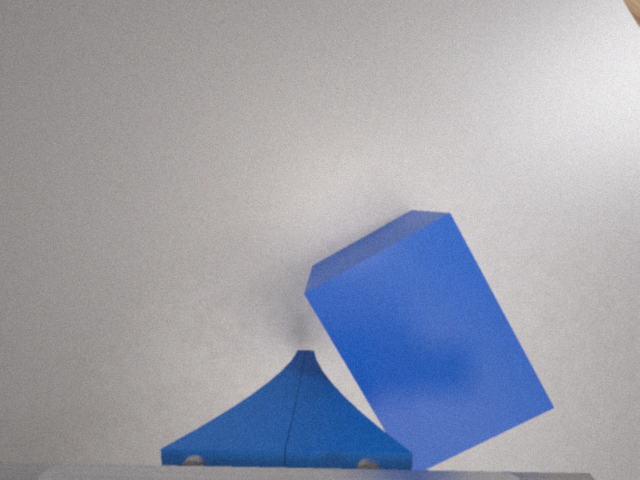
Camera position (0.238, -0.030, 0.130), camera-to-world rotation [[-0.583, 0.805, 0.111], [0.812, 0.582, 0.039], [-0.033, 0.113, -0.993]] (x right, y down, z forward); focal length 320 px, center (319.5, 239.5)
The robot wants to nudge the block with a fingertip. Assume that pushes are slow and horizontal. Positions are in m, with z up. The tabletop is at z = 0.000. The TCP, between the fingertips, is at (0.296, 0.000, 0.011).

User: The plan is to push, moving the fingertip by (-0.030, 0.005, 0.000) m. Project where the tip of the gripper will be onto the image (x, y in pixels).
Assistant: (363, 313)

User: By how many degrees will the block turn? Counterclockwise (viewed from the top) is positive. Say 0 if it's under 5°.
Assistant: -24

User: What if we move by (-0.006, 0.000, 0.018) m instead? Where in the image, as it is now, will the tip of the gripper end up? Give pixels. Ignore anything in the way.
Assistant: (312, 379)

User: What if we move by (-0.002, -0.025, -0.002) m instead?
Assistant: (257, 324)
